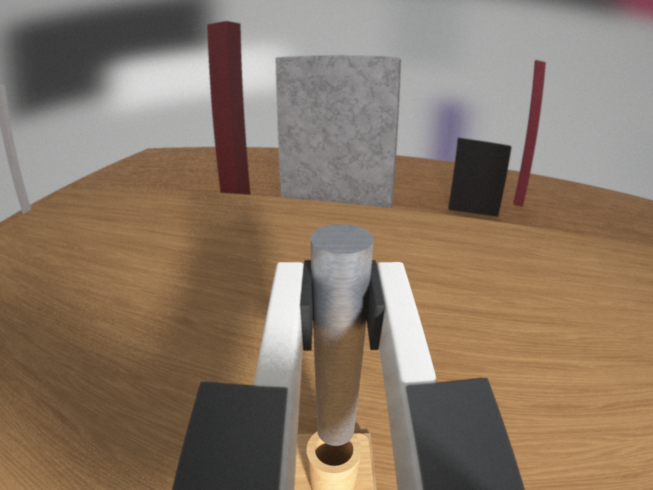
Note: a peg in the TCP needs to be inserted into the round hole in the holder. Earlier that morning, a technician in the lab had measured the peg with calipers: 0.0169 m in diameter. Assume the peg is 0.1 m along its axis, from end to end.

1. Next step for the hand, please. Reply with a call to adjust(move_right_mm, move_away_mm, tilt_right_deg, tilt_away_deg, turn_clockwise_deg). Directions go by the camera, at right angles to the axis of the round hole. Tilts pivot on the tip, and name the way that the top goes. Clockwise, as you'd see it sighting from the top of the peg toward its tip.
adjust(-0.3, 0.0, 0, 0, 0)

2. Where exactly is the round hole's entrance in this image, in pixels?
(334, 449)

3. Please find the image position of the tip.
(335, 430)

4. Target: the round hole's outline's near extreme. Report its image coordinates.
(333, 465)

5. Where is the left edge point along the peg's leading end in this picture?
(317, 429)

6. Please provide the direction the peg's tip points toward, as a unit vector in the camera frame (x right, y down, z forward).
[0.00, 0.87, 0.49]

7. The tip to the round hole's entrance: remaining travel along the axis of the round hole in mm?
21.2 mm

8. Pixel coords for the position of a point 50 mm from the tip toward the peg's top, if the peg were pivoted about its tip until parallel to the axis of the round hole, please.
(338, 362)

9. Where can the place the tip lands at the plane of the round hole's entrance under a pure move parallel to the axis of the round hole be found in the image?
(334, 449)
